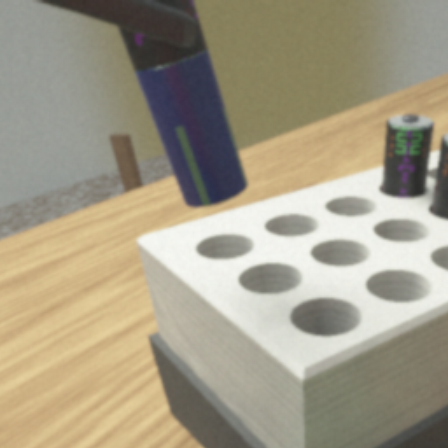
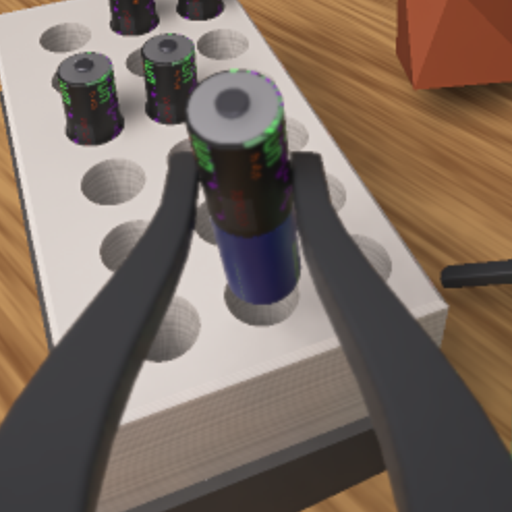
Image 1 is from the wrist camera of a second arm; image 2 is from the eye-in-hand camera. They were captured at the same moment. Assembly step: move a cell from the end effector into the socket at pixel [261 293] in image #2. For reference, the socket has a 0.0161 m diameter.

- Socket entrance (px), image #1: (270, 277)
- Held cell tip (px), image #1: (217, 194)
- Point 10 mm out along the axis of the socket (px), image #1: (267, 238)
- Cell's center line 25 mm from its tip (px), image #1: (171, 59)
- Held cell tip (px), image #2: (263, 269)
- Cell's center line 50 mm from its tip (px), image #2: (232, 105)
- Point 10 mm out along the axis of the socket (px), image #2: (261, 263)
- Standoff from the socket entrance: 21.5 mm
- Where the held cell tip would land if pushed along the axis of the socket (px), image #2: (264, 337)
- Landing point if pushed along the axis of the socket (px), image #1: (228, 284)
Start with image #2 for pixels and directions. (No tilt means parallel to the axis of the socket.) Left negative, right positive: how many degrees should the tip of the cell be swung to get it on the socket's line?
-4°
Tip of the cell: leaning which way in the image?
Right
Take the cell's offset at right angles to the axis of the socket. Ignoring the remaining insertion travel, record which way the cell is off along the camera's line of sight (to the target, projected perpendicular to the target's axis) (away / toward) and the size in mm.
Toward, 10.5 mm
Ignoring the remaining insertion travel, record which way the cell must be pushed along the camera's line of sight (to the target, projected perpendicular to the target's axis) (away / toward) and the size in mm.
Away, 10.5 mm
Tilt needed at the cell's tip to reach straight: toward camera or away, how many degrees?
Toward, 12°
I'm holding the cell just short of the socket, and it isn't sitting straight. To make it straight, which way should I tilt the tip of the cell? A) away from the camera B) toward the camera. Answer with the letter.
B
